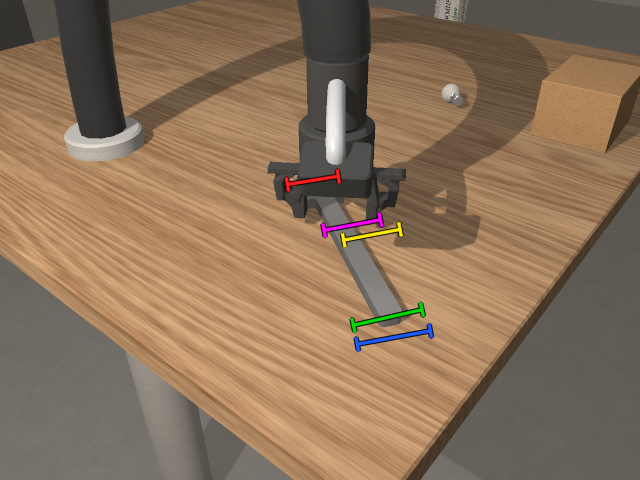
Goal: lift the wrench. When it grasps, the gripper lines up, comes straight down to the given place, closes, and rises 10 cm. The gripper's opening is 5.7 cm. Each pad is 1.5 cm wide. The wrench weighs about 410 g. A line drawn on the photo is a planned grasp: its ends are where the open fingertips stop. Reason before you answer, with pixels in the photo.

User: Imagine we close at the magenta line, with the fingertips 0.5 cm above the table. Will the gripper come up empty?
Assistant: Open fingertips: (324, 230) and (380, 219)
Way in: clear.
The fingers overlap it by 0.6 cm from their tips.
Width at the pads: 1.8 cm
Once gripped, the pads press on it head-on.
Weight: about 410 g
Center of mass: (342, 233), 1.0 cm horizontally from the middle of where it's gripped
The pads can hold that.
Answer: No.
